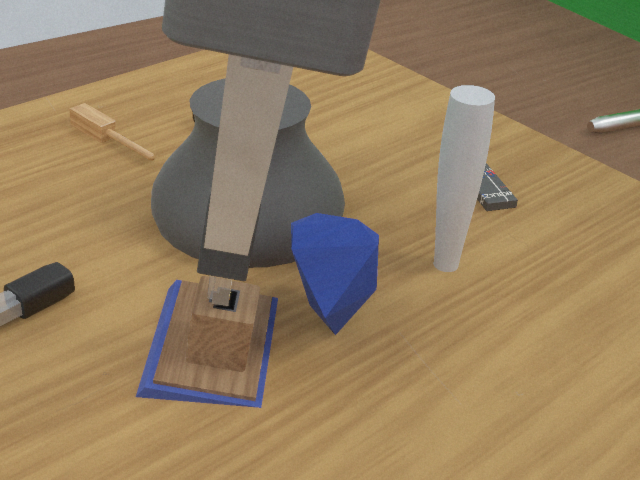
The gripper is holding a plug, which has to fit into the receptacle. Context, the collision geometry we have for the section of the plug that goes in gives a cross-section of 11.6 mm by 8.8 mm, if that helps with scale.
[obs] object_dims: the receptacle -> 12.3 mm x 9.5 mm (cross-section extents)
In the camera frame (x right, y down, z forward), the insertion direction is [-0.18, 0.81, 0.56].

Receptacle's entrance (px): (226, 299)
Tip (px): (221, 296)
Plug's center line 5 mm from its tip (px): (222, 286)
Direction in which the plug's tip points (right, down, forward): [-0.15, 0.83, 0.54]
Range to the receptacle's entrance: 41.9 cm
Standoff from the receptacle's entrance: 3 mm
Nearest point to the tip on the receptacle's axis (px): (227, 294)
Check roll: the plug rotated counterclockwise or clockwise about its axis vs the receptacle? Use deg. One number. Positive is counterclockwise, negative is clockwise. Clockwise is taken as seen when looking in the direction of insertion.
2
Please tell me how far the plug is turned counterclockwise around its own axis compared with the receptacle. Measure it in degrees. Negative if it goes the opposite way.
2
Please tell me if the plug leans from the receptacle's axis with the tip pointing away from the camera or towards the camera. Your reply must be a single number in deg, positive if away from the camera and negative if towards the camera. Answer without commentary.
-2
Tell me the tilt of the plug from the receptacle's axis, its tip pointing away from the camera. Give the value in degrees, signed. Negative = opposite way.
-2
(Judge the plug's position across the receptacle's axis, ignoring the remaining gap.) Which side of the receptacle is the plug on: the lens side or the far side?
the lens side
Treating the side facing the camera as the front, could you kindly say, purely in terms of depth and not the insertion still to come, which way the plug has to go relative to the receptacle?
Toward the back
